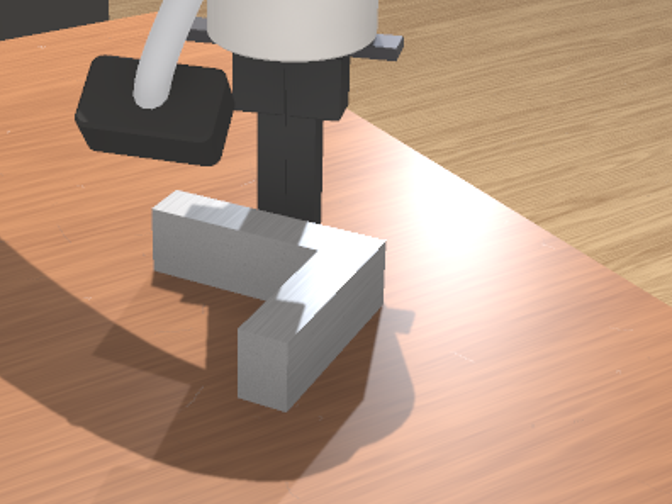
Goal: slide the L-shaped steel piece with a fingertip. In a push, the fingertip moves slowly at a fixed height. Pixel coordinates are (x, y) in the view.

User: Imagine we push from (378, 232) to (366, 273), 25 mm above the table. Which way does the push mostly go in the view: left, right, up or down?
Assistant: down

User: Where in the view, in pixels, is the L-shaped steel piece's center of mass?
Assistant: (280, 283)

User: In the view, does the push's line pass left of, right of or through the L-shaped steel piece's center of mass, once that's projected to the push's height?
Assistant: Right of it

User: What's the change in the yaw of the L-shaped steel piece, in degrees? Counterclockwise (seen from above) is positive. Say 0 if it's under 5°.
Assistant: -21
